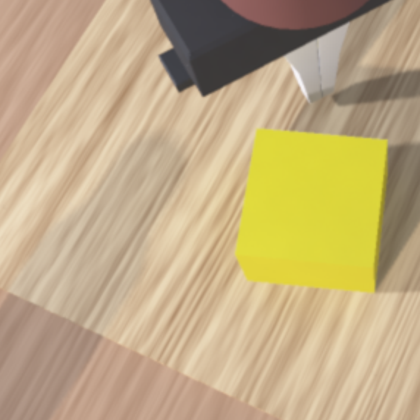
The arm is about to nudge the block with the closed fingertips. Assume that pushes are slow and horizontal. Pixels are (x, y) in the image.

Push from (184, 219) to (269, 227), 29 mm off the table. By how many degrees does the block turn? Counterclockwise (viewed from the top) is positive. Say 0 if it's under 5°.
14

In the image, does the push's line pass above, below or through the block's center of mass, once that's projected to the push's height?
Below it

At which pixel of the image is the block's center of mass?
(316, 211)

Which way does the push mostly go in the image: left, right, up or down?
right
